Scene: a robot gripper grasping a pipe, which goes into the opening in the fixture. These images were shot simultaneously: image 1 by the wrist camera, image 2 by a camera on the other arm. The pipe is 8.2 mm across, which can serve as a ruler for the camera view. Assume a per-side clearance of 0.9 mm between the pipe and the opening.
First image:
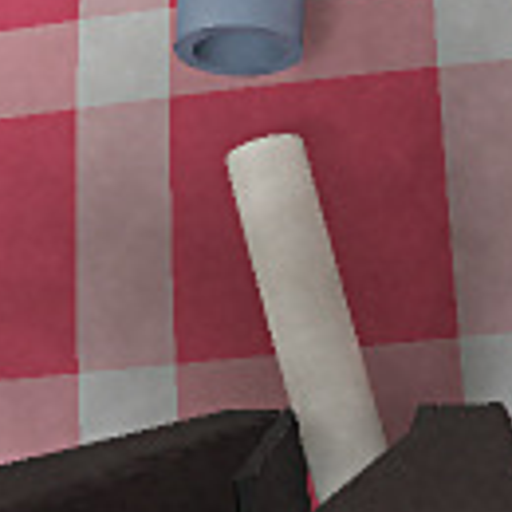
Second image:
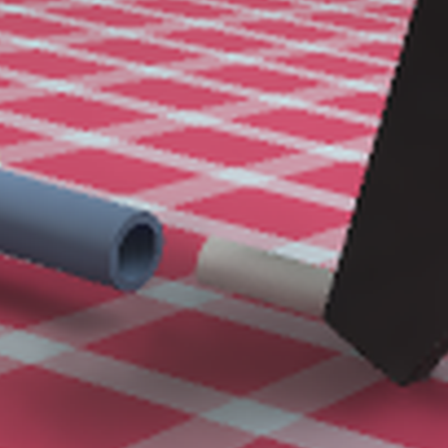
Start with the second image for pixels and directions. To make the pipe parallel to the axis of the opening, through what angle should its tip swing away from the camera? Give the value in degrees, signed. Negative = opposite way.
15.7
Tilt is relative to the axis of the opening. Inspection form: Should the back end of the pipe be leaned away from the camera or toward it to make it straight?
The back end should be leaned 15.7° toward the camera.
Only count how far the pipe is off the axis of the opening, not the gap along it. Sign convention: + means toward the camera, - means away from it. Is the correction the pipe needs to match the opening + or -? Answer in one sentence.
The correction is +.
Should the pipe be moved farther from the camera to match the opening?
No
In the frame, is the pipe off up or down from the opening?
up
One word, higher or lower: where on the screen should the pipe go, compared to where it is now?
lower
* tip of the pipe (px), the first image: (264, 150)
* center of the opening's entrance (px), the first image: (238, 51)
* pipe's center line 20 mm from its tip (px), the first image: (313, 334)
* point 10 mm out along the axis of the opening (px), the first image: (234, 139)
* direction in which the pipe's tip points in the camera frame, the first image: [-0.29, -0.95, 0.14]
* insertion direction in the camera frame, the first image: [-0.04, -0.97, 0.24]
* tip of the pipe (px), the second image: (206, 259)
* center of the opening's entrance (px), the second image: (137, 251)
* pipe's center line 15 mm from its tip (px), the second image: (290, 283)
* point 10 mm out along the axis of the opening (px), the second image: (184, 266)
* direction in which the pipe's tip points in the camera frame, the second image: [-0.95, -0.27, 0.19]
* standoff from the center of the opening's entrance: 11.7 mm
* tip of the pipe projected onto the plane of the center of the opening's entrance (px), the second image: (151, 242)
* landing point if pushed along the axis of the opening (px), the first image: (268, 46)
